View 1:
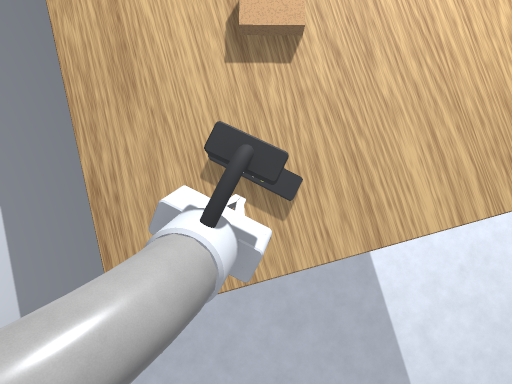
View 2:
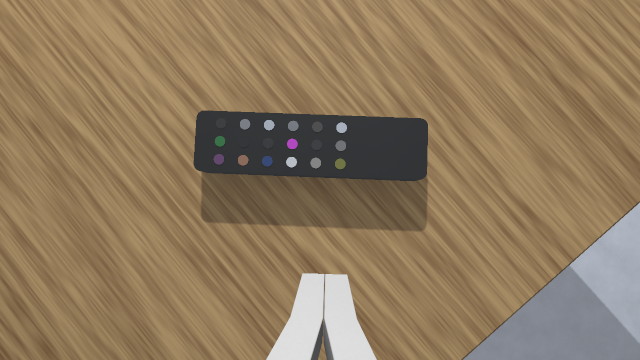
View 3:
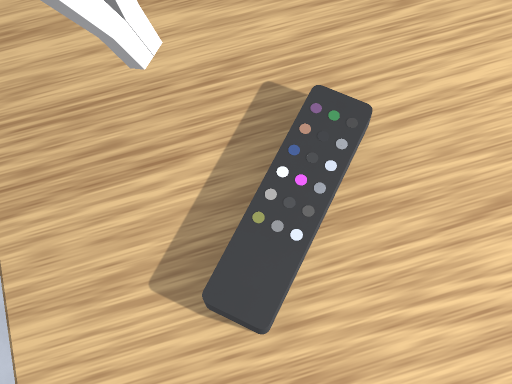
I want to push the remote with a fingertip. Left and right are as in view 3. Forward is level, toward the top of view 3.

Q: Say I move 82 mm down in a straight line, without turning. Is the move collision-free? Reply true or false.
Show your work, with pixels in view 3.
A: Path of the gripper's tip: [146, 55] to [174, 144]
Height above the table: 131 mm to 49 mm
Nothing is in the way.
Answer: true
